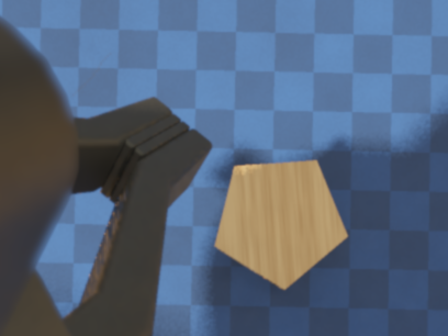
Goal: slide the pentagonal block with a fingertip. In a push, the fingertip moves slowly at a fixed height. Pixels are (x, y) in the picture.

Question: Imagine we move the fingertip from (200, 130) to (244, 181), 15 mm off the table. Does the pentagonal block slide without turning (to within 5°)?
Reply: Yes
